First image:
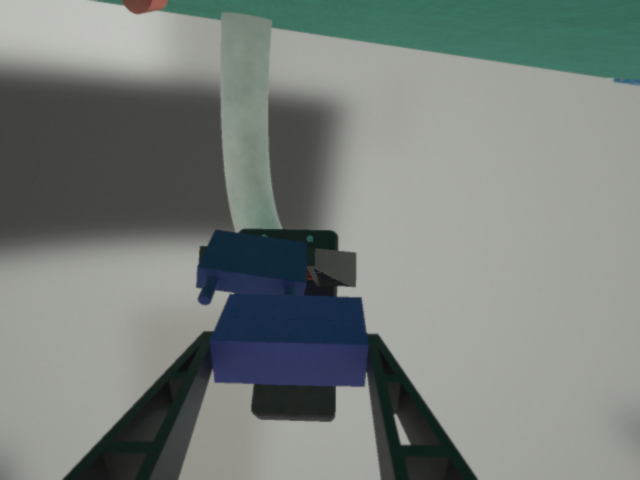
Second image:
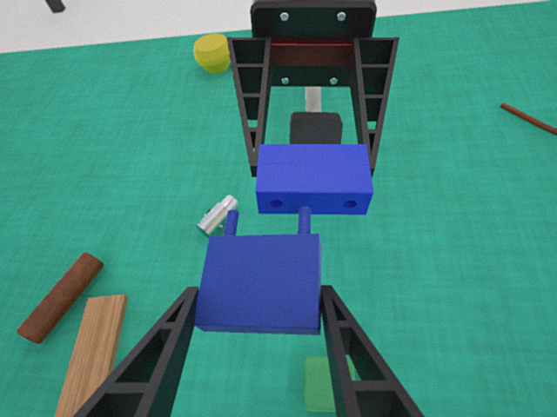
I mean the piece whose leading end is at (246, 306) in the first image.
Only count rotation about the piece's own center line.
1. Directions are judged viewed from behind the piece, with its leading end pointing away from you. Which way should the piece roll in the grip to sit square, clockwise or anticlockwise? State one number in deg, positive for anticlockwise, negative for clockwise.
-10.3

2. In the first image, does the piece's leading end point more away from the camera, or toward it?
Toward
